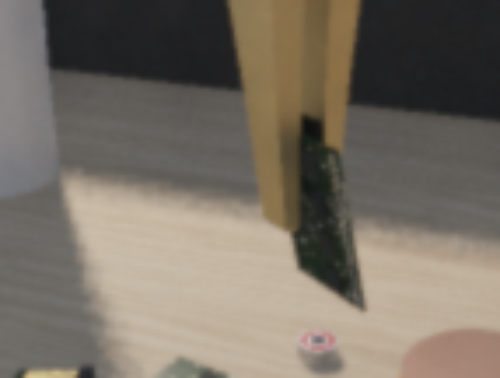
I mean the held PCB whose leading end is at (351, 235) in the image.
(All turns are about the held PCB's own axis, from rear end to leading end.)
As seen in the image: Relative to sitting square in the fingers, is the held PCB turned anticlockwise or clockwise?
Anticlockwise
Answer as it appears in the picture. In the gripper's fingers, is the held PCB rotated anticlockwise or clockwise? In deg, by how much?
11° anticlockwise
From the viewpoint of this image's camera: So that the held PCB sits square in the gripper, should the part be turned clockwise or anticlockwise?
Clockwise
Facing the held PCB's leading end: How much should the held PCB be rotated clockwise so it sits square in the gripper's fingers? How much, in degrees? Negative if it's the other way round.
11
